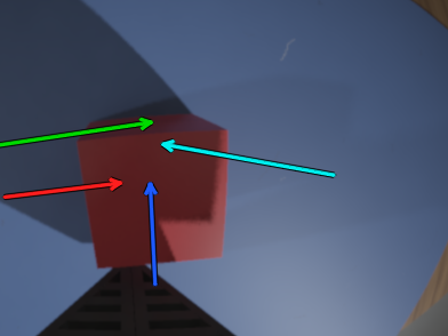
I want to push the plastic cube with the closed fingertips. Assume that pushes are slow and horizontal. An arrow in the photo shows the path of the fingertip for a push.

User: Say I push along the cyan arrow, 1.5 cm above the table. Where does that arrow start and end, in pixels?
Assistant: From [333, 174] to [163, 144]

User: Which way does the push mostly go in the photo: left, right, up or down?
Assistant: left

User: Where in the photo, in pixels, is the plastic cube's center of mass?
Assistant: [151, 181]

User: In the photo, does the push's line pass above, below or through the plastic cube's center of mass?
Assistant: Above it

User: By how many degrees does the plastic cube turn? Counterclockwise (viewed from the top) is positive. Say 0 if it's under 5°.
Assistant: 25
